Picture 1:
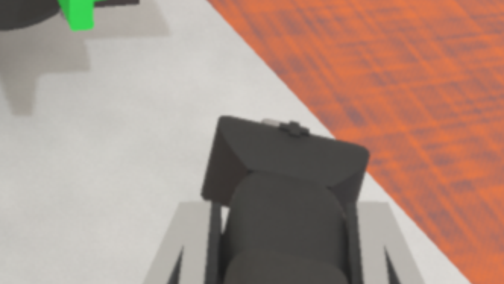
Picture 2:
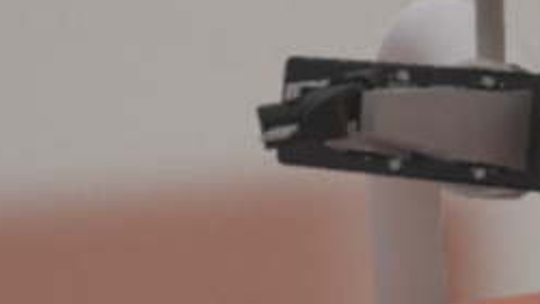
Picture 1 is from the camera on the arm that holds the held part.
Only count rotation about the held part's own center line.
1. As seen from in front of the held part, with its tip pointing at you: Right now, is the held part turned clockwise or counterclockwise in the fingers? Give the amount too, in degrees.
13 deg counterclockwise
